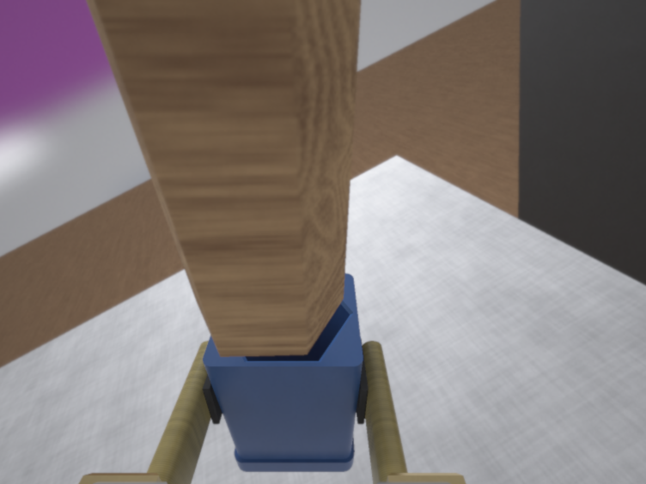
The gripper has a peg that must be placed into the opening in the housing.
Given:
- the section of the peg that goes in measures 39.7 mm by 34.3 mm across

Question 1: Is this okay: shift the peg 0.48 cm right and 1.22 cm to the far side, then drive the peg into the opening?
Yes. It's already straight, so go ahead.
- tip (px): (270, 300)
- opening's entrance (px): (287, 312)
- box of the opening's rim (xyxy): [228, 277, 346, 359]
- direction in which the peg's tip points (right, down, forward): [0.00, 0.77, 0.64]
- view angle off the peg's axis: 43°
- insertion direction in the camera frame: [0.00, 0.79, 0.61]
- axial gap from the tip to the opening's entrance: 1.90 cm
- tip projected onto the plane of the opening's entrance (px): (276, 344)
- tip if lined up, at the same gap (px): (283, 269)
